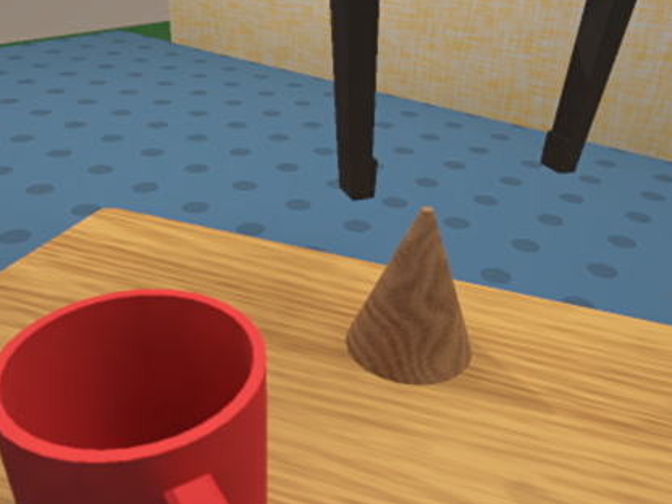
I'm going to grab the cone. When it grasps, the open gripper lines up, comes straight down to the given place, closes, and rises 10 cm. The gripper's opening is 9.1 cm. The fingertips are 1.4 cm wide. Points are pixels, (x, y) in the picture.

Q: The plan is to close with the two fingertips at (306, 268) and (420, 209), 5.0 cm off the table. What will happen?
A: The fingers miss it, and close on air.
